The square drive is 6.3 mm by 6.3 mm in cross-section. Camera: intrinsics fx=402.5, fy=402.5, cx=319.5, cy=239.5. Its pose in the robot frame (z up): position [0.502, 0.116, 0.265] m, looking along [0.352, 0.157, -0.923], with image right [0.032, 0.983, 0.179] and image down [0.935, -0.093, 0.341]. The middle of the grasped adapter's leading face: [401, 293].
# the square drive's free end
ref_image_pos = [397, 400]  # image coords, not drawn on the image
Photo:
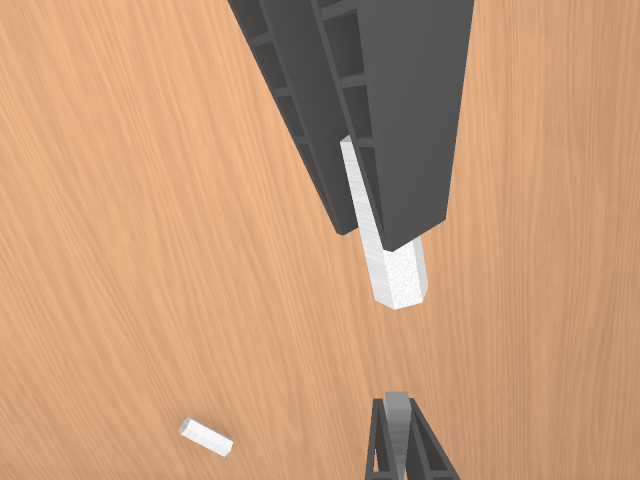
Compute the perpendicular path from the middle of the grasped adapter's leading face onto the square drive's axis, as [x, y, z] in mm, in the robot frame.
[0.5, -1.7, 7.0]
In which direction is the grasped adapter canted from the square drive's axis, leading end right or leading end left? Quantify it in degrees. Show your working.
Leading end at [401, 293]
10 mm back along its center line: [395, 260]
If it were straight, that would be at [404, 259]
The difference has a component of 8.7 px left
At about 4.08 px/mm, that's 8.7 / 4.08 = 2.1 mm
Its back end leans asin(2.1 / 10) = 12° that way, so its leading end points right
=> 12° right
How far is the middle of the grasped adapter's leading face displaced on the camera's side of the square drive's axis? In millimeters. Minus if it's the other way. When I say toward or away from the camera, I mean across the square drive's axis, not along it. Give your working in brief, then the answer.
Leading end at [401, 293], square drive at [397, 400]
Gap along the axis ≈ 29.8 mm
Pushed straight on, it lands at [394, 380]
Its miss has a component of 18.6 px away from the camera
Scale that way ≈ 2.63 px/mm
Offset = 18.6 / 2.63 = 7.1 mm
=> -7.1
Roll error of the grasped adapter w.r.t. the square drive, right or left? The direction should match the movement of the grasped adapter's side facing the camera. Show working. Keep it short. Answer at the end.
Across its leading end, its midline runs from [384, 305] to [417, 282]
Matched to the square drive, that would run from [378, 298] to [425, 288]
So it's rolled about 35° right
=> right
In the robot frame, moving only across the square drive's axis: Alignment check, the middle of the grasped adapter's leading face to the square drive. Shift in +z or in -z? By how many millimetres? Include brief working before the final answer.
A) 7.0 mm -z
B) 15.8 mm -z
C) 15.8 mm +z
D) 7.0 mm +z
Move right ≈ 1.3 mm, along [0.03, 0.92, 0.40]
Move away from the camera ≈ -7.1 mm, along [-0.07, 0.40, -0.91]
z: 1.3 × 0.4 + -7.1 × -0.91 = 7.0 mm
=> D
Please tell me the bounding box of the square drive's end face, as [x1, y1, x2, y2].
[384, 391, 411, 409]
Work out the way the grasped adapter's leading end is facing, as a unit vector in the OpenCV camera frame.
[0.24, 0.88, 0.41]
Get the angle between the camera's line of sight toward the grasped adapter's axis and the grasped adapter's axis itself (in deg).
56
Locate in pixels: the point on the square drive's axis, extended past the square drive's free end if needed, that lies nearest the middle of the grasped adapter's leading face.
[405, 309]
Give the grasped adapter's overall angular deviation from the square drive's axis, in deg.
13
